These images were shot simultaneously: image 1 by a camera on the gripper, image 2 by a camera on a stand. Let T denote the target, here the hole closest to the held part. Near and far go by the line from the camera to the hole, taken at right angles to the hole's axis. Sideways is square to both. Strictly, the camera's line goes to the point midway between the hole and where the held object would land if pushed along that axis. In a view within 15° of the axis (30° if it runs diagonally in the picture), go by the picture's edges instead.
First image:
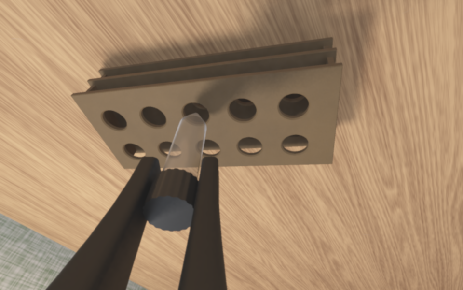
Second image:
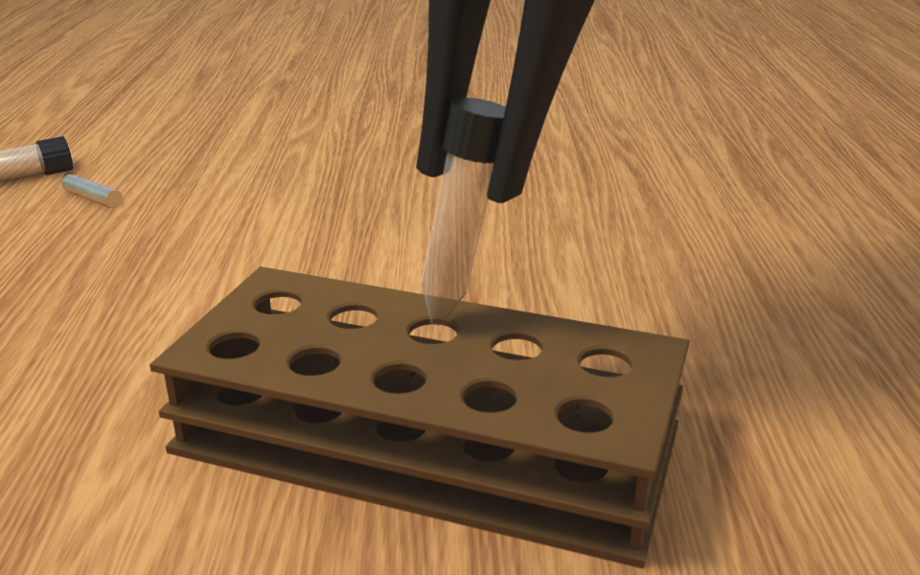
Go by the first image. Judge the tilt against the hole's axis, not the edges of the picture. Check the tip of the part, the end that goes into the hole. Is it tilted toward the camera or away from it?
Away from it
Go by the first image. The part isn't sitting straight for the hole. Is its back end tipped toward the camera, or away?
Toward
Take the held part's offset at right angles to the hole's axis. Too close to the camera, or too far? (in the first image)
Too close.
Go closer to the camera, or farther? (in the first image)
Farther.
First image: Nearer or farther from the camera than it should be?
nearer
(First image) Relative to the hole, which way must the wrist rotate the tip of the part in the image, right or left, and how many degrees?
Right, 4 degrees
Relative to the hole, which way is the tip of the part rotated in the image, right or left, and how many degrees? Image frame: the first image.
Left, 4 degrees
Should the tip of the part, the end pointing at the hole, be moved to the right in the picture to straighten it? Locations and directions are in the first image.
Yes
